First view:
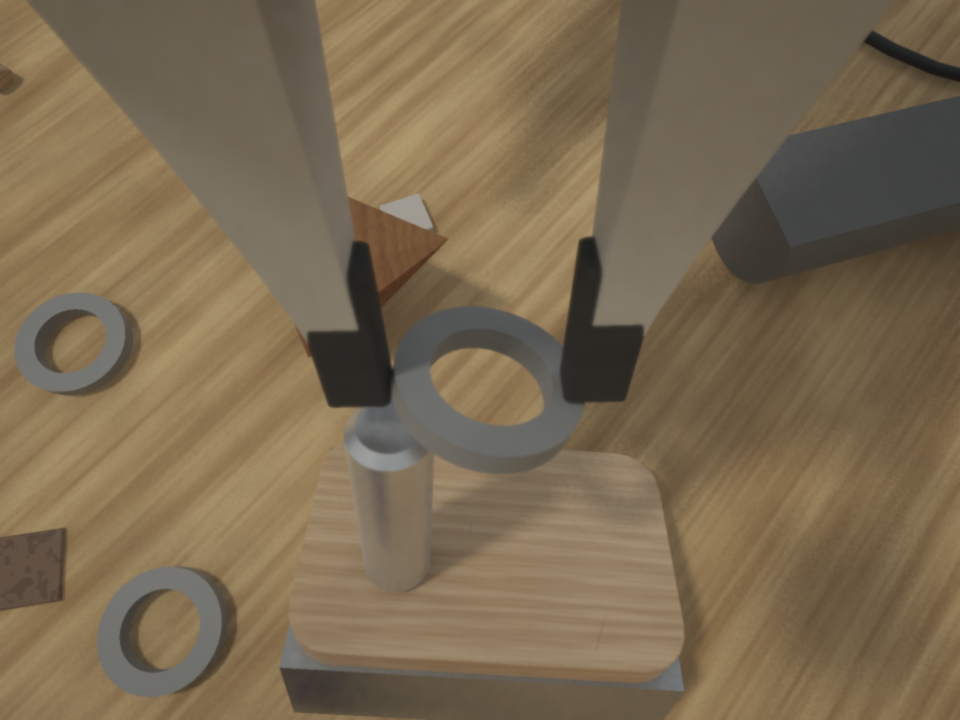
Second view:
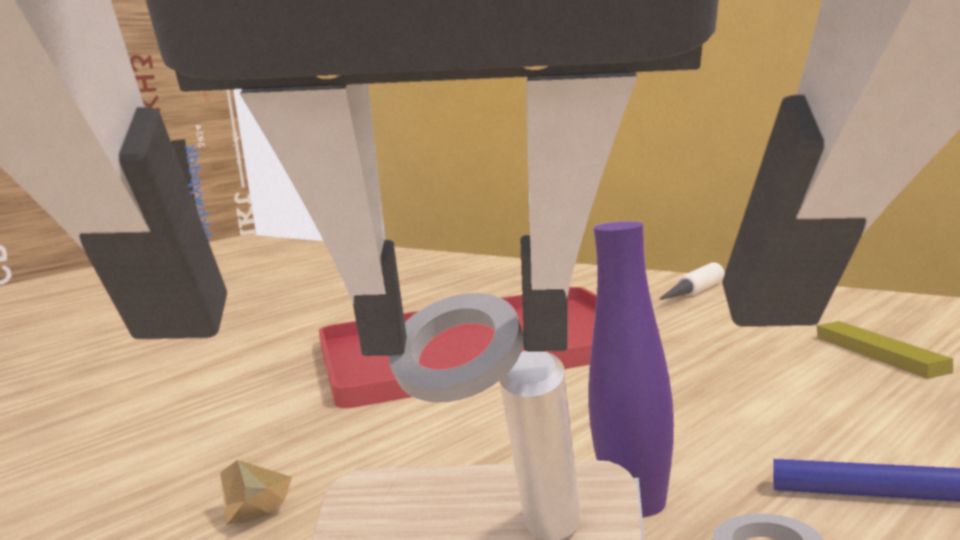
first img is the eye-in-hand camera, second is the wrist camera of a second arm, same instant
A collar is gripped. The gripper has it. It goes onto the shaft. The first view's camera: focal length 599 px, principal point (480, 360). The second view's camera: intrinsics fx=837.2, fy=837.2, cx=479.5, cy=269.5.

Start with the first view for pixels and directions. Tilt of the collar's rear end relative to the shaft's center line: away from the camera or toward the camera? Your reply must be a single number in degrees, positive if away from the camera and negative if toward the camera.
1

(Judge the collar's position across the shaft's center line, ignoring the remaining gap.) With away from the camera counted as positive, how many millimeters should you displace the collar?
-1.6 mm

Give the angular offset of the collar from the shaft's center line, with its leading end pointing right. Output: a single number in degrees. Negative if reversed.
-8
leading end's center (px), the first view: (485, 393)
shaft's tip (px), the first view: (389, 424)
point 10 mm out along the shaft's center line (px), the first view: (387, 388)
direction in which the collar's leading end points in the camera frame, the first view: [-0.22, 0.66, 0.71]
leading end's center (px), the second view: (459, 353)
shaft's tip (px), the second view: (530, 366)
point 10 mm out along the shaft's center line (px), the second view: (525, 334)
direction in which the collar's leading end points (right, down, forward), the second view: [0.29, 0.77, 0.58]
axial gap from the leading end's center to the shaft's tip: 7.6 mm
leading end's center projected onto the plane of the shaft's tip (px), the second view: (464, 377)
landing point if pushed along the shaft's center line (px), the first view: (481, 420)
